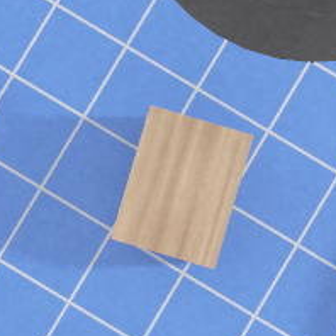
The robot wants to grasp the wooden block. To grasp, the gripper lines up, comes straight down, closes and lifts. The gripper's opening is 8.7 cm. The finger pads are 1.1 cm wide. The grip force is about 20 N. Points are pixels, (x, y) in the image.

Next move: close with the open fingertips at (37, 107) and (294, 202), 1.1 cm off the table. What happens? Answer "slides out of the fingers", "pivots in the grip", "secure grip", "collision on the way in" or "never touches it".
secure grip
